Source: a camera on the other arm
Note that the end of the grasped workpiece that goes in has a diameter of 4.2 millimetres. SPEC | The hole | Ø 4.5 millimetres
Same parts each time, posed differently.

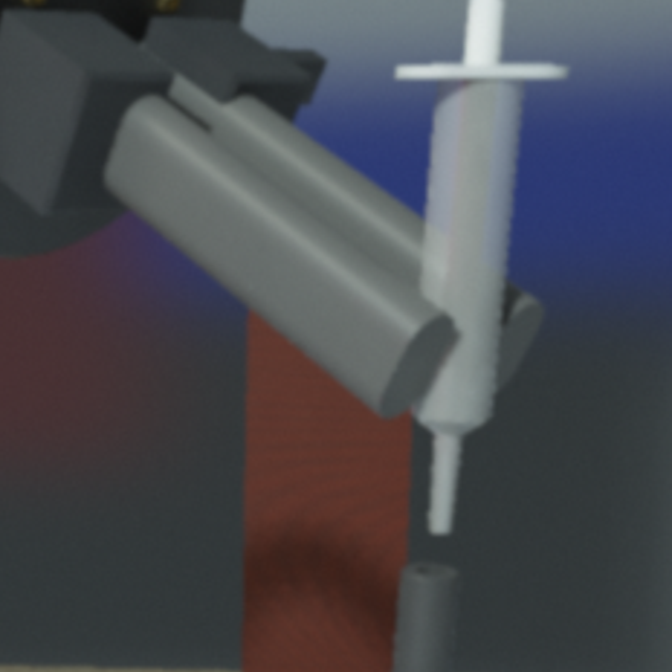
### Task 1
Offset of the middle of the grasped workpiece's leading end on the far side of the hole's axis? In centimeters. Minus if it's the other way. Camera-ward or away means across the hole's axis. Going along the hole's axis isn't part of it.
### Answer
+0.98

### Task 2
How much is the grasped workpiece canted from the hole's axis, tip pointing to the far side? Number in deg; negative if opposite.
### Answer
0
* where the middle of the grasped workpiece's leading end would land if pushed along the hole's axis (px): (437, 555)
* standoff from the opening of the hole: 0.42 cm

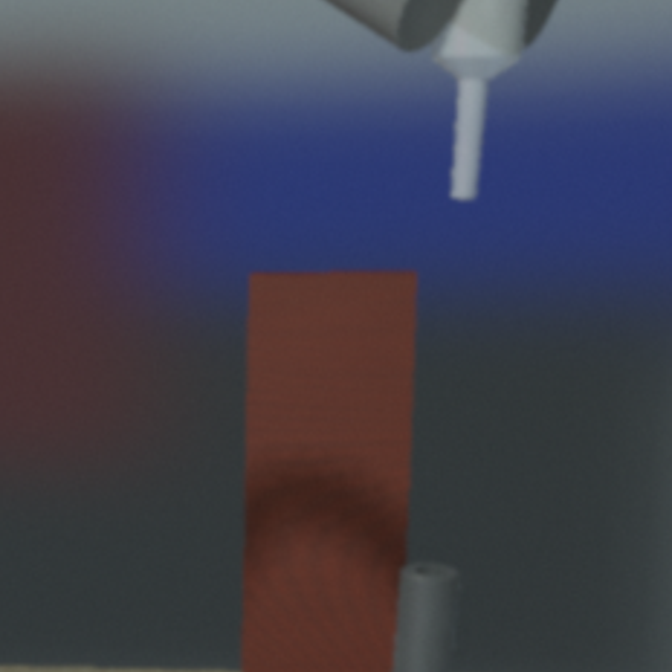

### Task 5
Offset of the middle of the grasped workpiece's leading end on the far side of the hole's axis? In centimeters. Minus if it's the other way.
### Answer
0.00

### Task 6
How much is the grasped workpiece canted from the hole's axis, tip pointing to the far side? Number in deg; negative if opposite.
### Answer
0
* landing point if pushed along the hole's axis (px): (430, 570)
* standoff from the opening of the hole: 5.80 cm

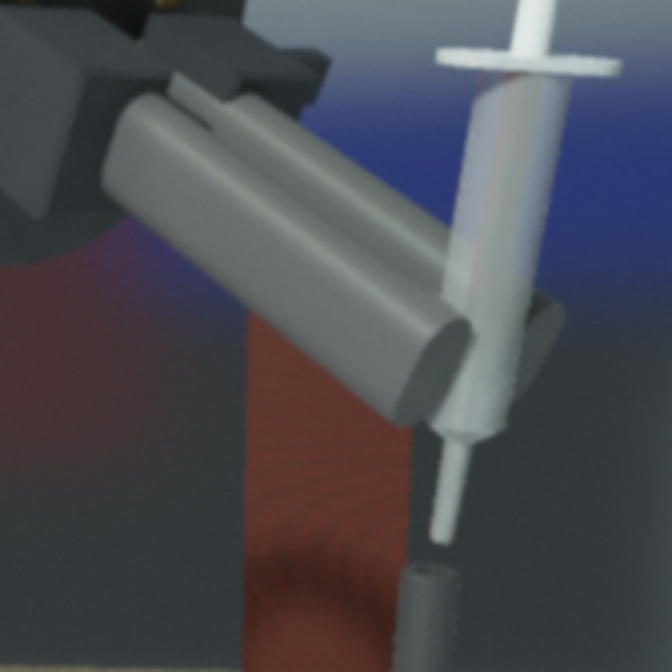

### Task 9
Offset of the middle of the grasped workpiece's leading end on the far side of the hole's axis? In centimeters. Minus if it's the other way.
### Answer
-0.07

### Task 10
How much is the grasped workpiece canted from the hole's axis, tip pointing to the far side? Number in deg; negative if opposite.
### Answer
+4
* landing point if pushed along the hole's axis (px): (438, 572)
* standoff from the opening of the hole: 0.56 cm

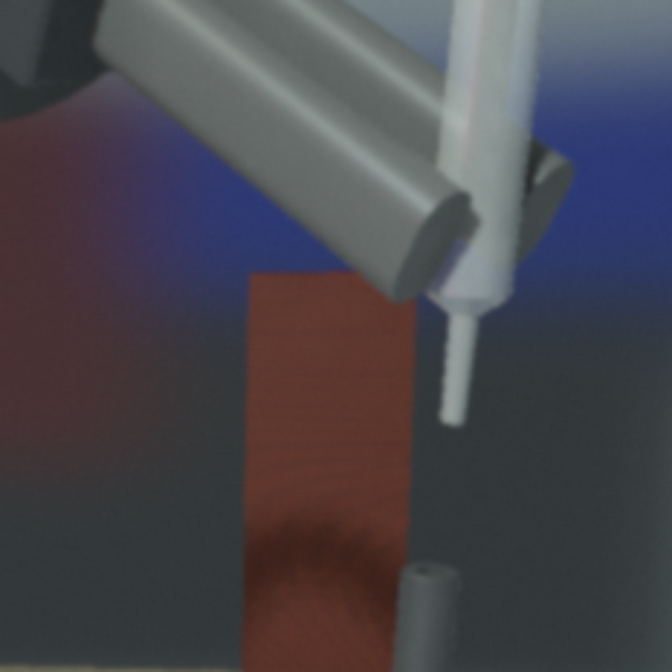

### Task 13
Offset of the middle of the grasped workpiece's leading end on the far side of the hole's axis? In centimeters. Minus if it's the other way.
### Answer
-0.11

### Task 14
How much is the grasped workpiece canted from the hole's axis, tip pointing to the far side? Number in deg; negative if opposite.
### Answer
-2
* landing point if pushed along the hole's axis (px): (438, 573)
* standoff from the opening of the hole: 2.45 cm
